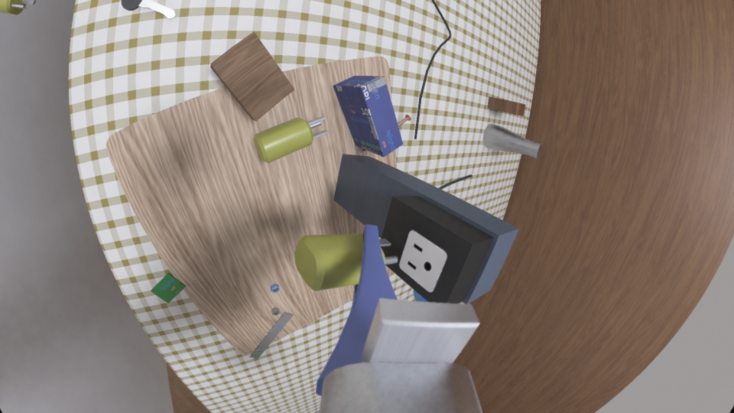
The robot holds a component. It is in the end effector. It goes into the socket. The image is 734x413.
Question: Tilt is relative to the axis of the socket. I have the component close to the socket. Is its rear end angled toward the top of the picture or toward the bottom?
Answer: Top
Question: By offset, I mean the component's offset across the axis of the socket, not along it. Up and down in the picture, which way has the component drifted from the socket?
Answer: Up
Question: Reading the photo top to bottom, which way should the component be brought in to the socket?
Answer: Toward the bottom
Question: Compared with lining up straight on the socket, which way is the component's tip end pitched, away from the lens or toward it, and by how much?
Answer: Away from the lens, 3°
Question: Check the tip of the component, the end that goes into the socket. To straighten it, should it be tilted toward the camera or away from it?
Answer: Toward the camera
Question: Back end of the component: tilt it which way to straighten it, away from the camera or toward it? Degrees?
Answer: Away from the camera, 3°
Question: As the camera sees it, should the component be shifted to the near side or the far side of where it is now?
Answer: the near side
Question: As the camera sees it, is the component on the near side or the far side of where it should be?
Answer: the far side
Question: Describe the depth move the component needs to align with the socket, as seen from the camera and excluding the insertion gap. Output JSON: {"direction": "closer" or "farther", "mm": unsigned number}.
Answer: {"direction": "closer", "mm": 22.8}
